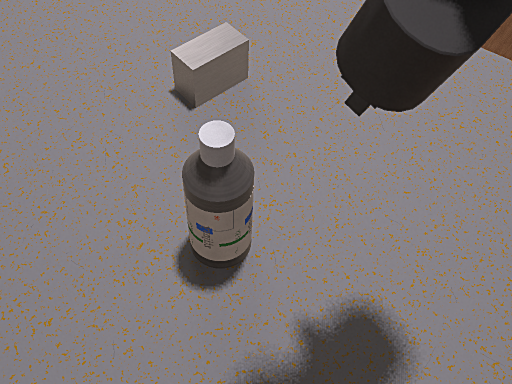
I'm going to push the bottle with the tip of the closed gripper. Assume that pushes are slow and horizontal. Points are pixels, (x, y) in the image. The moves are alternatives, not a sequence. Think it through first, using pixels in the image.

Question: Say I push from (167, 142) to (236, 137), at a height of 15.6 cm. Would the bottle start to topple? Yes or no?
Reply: Center of mass: (219, 203)
The push is 15.6 cm up, and the edge of the base is 3.0 cm past the center of mass.
Tipping takes table friction over about 0.2, and most tables have more.
Answer: Yes

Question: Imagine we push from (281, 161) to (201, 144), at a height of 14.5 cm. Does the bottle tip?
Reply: Center of mass: (219, 203)
The push is 14.5 cm up, and the edge of the base is 3.0 cm past the center of mass.
Tipping takes table friction over about 0.2, and most tables have more.
Answer: Yes.
